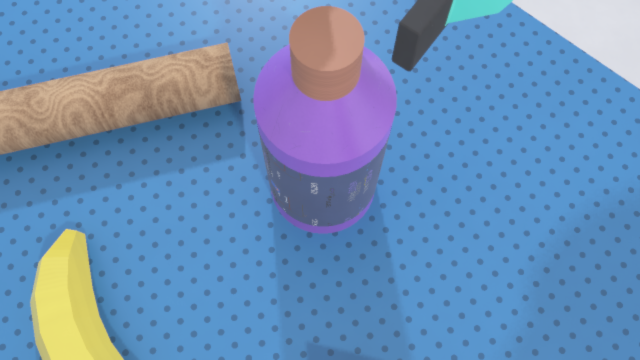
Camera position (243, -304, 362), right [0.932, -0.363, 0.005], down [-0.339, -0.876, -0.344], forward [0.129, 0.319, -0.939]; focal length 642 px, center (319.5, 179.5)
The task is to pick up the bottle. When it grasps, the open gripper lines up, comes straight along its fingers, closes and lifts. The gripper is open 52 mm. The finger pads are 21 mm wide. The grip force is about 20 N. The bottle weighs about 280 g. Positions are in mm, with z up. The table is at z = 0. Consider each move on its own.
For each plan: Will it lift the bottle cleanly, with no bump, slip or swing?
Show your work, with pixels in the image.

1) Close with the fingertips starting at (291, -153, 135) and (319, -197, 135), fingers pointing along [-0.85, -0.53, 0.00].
Open fingertips: (294, 9) and (397, 74)
Their height above the table: 135 mm
Way in: clear.
The fingers overlap it by 5 mm from their tips.
They meet a corner or a slope.
That's too steep for friction to hold.
Answer: No.

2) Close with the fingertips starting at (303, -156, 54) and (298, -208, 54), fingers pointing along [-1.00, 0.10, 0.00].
Open fingertips: (322, 97) and (349, 185)
Their height above the table: 54 mm
Way in: a finger hits the bottle at (375, 172).
Answer: No.
